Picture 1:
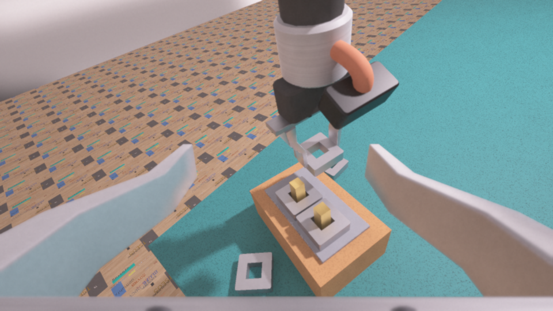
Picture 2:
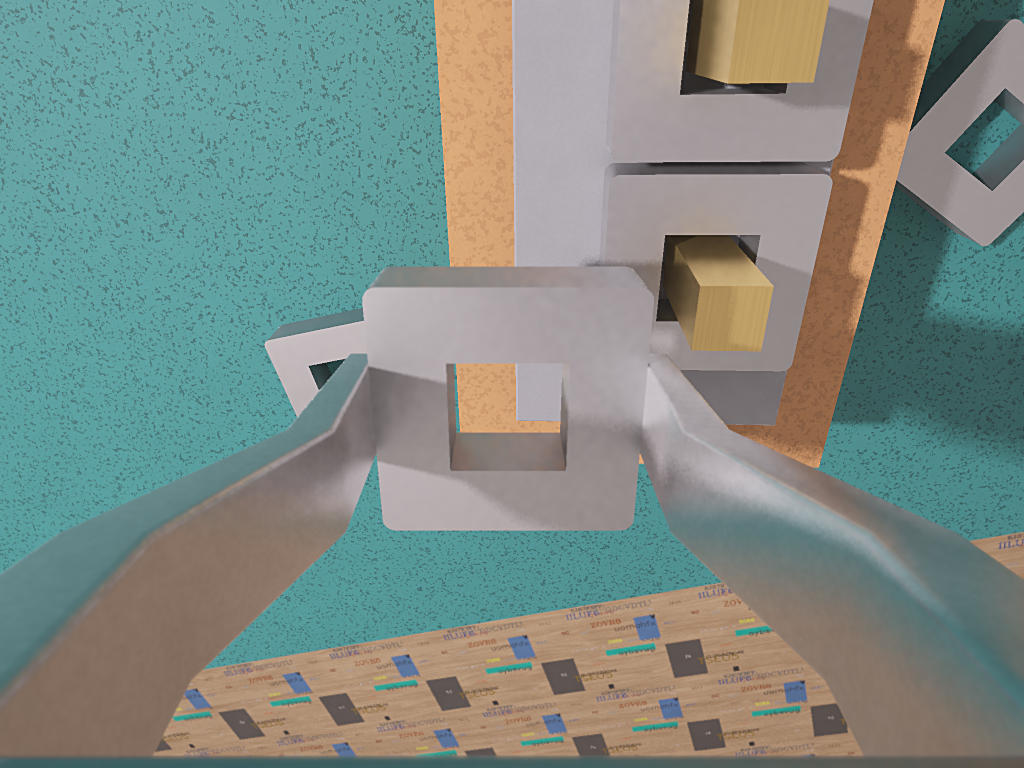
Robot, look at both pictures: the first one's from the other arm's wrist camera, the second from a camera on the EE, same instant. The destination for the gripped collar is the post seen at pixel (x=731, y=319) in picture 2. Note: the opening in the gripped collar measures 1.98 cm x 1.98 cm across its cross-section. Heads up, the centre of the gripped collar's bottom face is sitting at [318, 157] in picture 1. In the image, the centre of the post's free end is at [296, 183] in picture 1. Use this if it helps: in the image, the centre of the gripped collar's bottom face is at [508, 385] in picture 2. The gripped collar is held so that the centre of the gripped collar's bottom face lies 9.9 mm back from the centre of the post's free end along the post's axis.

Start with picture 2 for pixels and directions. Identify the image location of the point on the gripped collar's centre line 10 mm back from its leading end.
[508, 408]
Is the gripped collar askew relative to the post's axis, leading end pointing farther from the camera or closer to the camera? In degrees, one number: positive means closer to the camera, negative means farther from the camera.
-4
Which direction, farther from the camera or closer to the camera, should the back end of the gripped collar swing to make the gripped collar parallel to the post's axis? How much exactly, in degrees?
4 deg farther
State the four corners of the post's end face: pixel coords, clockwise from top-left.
[700, 285], [773, 286], [761, 351], [691, 350]
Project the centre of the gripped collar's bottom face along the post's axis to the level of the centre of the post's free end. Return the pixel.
[511, 360]
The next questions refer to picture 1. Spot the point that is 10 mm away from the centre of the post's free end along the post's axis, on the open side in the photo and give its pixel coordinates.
[295, 177]
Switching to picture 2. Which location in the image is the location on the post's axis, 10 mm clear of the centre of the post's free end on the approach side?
[745, 342]
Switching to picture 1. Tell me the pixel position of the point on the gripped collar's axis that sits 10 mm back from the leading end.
[317, 152]
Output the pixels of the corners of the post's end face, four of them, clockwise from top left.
[289, 182], [297, 177], [304, 183], [295, 189]
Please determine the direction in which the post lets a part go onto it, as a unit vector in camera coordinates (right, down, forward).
[0.15, 0.73, 0.67]
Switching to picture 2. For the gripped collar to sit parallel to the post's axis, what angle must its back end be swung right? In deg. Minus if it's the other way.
-5
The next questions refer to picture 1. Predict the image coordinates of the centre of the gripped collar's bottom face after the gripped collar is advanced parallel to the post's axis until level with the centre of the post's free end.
[318, 162]
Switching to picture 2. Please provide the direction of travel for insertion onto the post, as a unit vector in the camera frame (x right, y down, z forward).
[0.06, -0.48, 0.88]
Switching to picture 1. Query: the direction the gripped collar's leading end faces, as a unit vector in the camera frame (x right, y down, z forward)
[0.15, 0.65, 0.74]
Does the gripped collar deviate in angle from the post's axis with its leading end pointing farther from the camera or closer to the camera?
farther
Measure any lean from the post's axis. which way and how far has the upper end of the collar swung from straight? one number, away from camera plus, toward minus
-6°
